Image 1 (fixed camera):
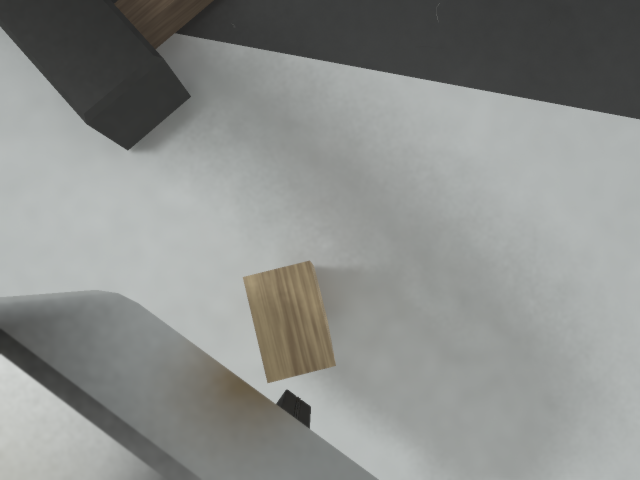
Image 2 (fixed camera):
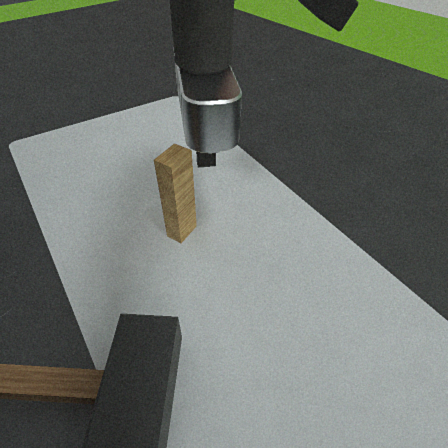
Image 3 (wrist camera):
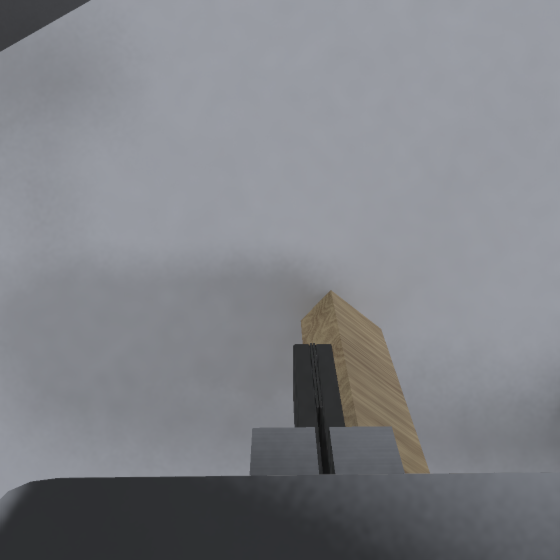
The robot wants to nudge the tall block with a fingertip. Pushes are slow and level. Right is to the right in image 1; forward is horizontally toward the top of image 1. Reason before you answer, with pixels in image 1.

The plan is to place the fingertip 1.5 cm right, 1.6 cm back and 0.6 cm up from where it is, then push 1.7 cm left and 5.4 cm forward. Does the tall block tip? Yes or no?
Center of mass: [298, 305]
Path: [322, 471] to [277, 321]
The push is 9.4 cm up, and the edge of the base is 1.7 cm past the center of mass.
Tipping takes table friction over about 0.2, and most tables have more.
Answer: Yes
